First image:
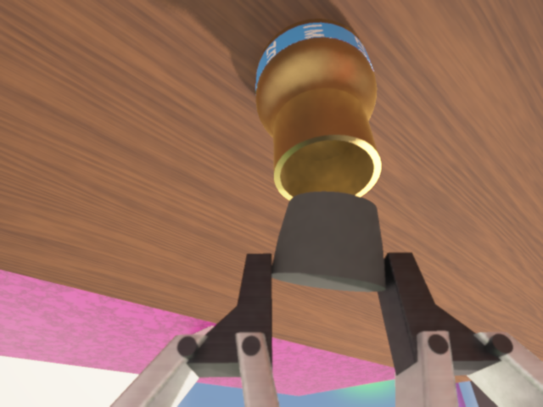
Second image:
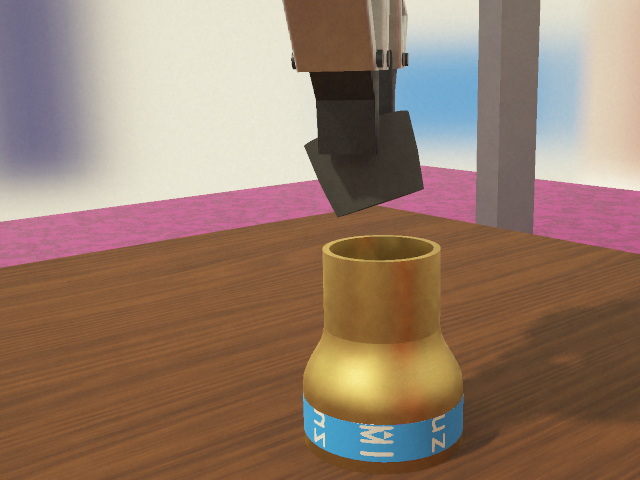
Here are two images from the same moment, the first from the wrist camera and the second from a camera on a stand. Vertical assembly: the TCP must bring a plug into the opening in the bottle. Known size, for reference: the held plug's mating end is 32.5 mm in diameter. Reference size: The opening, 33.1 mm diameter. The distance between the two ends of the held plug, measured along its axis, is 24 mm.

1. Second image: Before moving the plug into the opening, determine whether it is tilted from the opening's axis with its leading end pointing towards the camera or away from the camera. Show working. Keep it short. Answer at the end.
If it were straight, the plug would be seen about 80° from end-on
It's seen about 91° from end-on
Its back end leans 91 - 80 = 11° away from the camera, so its leading end points towards the camera
So: towards
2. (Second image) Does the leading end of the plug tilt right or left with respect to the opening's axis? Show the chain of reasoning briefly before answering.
Leading end at (380, 203)
10 mm back along its center line: (370, 173)
If it were straight, that would be at (380, 171)
The difference has a component of 9.7 px left
At about 3.21 px/mm, that's 9.7 / 3.21 = 3.0 mm
Its back end leans asin(3.0 / 10) = 17° that way, so its leading end points right
So: right
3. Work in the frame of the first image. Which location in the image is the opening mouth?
(326, 175)
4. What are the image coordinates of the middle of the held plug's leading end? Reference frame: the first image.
(331, 207)
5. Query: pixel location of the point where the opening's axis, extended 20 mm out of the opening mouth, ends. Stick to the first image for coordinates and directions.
(333, 222)
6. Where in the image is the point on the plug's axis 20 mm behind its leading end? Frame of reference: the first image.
(326, 268)
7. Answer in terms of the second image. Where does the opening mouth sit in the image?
(381, 247)
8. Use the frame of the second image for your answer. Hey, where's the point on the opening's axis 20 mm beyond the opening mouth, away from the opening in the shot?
(380, 185)
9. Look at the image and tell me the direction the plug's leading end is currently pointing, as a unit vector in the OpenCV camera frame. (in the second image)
[0.31, 0.95, 0.00]
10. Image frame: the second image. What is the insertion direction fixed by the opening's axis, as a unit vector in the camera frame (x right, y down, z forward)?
[0.02, 0.98, 0.21]
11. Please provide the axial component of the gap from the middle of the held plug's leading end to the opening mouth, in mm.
14.2 mm
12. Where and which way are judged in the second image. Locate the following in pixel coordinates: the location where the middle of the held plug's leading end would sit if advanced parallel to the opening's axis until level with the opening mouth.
(380, 247)
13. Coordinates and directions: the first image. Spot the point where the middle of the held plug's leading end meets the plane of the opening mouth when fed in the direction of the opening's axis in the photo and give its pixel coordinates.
(326, 176)
